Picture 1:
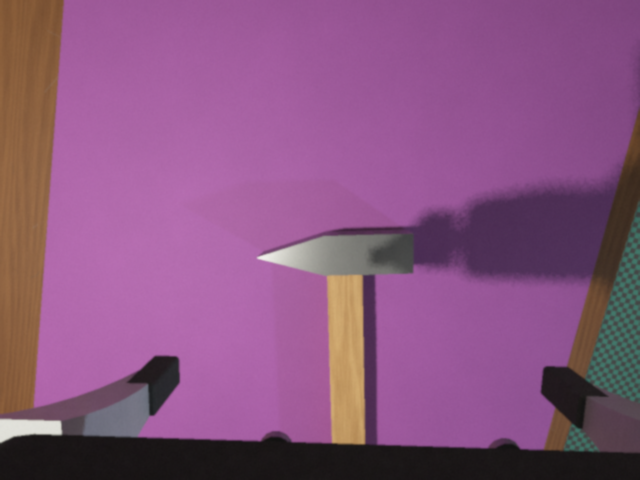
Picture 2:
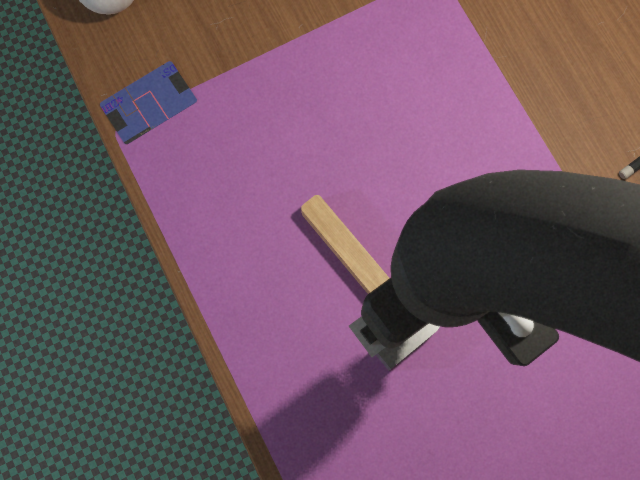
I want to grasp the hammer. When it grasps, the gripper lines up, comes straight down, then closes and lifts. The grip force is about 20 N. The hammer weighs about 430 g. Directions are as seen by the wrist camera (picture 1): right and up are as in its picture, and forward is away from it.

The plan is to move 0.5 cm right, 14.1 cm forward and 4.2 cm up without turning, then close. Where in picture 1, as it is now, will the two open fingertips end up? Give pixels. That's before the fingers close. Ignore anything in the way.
(266, 234) and (422, 237)

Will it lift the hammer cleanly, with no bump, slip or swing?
No
